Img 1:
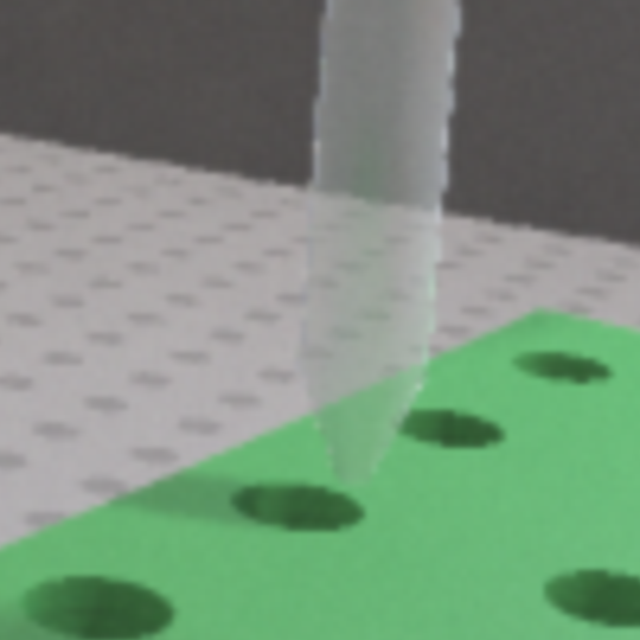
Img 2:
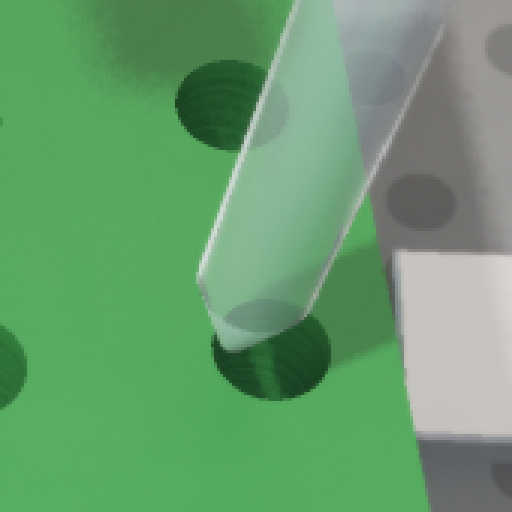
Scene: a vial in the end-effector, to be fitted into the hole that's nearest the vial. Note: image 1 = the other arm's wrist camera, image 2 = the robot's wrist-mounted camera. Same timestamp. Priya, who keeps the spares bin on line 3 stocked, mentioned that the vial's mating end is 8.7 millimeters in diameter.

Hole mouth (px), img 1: x=298, y=506
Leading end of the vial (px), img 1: x=352, y=479
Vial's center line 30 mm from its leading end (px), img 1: x=389, y=42
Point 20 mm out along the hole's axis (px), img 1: x=328, y=227
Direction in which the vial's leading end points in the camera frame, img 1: [-0.07, 0.99, 0.09]
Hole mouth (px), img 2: x=271, y=349
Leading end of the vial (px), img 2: x=233, y=340
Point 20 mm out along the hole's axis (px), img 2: x=327, y=185
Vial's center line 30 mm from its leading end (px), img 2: x=341, y=79
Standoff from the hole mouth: 2.8 mm
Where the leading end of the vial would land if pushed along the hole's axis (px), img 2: x=227, y=360
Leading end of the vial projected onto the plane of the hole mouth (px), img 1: x=347, y=517
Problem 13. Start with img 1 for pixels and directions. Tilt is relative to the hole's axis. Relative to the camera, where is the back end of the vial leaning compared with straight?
Away from the camera
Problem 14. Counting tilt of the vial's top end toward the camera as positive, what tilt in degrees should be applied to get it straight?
3°
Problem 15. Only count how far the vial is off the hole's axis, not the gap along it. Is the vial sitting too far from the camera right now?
No
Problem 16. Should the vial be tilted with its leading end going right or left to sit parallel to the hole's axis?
Left
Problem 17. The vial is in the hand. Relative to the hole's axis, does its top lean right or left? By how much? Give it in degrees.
Left, 2°
